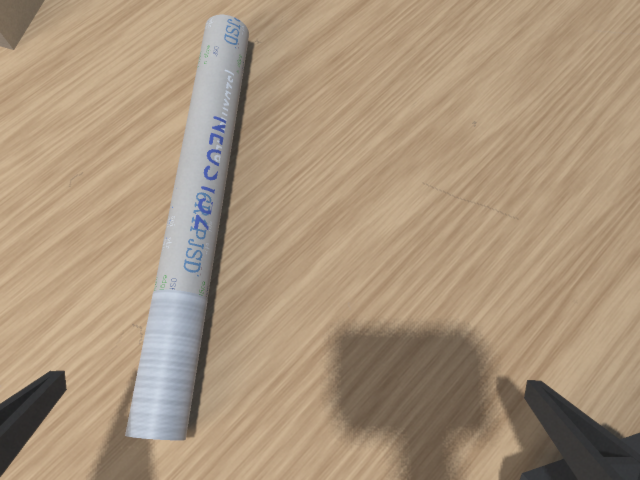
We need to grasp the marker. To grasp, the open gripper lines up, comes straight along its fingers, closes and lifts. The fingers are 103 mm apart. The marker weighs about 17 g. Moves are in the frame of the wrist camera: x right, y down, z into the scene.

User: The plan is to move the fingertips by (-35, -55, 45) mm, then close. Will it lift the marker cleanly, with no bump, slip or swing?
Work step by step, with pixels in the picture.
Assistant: Open fingertips: (26, 163) and (357, 174)
Their height above the table: 16 mm
Way in: clear.
The fingers overlap it by 1 mm from their tips.
They meet a corner or a slope.
That's too steep for friction to hold.
Answer: No.
